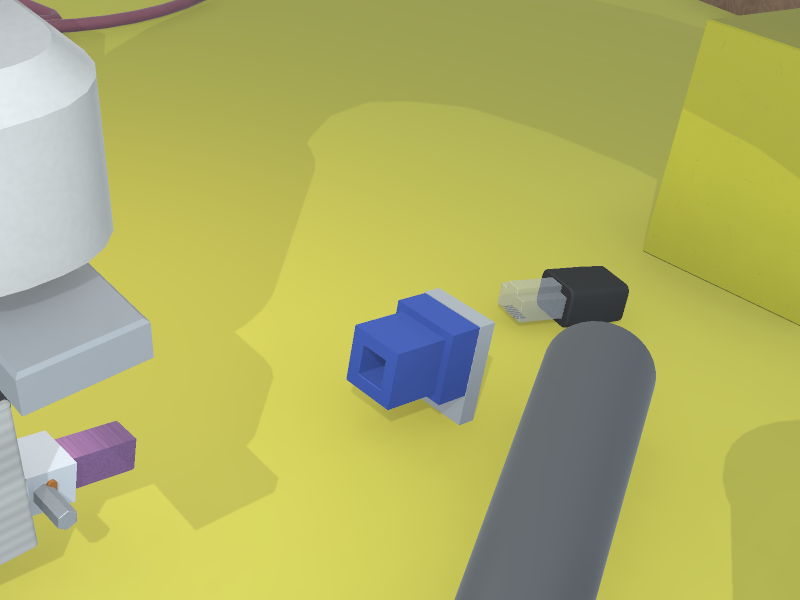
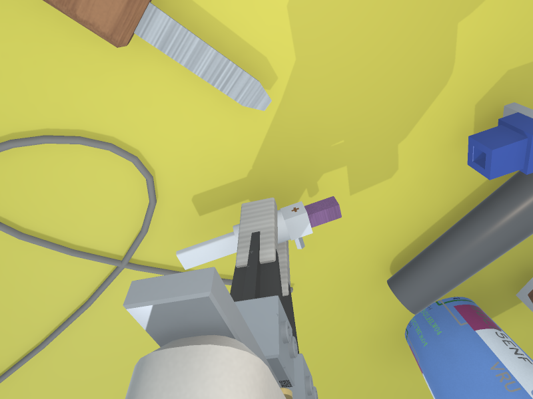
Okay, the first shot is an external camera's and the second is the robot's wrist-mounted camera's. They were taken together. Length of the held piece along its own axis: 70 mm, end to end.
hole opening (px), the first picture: (371, 367)
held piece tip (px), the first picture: (126, 444)
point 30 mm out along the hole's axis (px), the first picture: (263, 401)
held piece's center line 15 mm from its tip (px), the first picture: (53, 467)
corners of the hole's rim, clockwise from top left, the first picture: (363, 345), (385, 360), (379, 389), (358, 373)
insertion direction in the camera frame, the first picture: [0.73, -0.20, 0.66]
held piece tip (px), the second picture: (337, 206)
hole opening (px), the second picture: (478, 157)
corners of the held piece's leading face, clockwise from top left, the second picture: (333, 195), (339, 204), (342, 217), (336, 208)
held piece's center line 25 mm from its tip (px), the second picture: (281, 225)
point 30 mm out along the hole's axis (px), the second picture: (410, 181)
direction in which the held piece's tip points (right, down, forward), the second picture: [0.94, -0.33, -0.02]
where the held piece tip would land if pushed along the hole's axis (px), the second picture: (479, 158)
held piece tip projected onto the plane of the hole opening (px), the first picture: (371, 366)
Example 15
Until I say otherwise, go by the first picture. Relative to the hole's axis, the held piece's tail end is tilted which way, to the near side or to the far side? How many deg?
near side, 0.1°
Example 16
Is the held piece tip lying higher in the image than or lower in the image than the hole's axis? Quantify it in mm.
0 mm
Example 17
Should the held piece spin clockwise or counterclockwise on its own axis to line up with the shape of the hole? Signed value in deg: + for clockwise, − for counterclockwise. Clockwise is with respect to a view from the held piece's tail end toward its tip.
0.0
